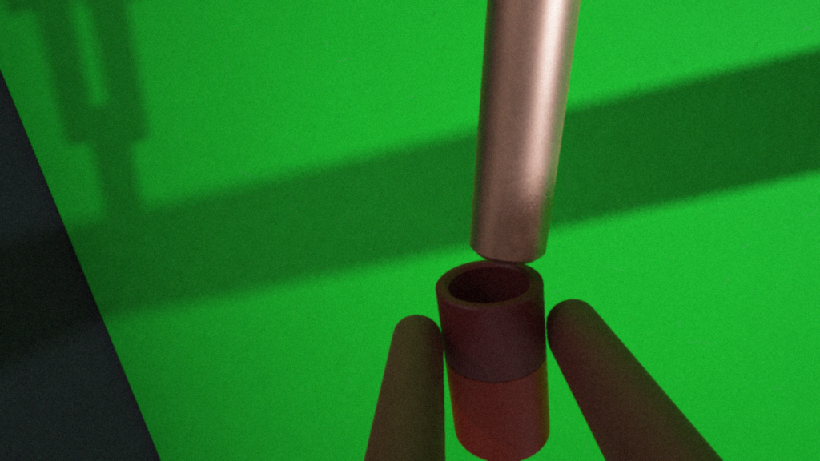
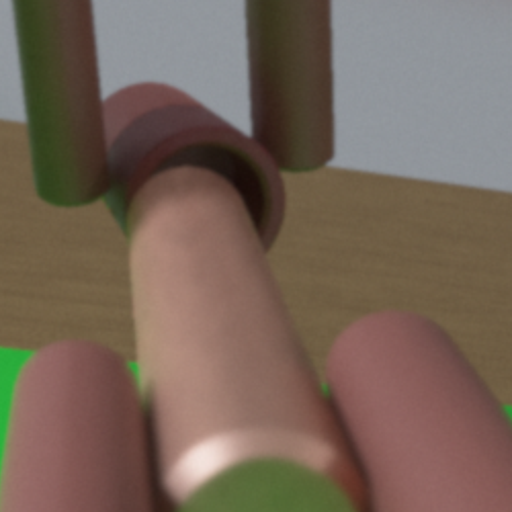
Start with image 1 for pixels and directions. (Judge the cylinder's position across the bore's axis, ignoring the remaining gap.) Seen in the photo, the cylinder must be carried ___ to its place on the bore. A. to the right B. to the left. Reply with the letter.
B

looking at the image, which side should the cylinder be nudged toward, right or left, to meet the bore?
left

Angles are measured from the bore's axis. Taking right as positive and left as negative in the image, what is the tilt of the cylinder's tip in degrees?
-9.3°

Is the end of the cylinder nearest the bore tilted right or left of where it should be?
left

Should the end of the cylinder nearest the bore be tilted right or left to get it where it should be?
right
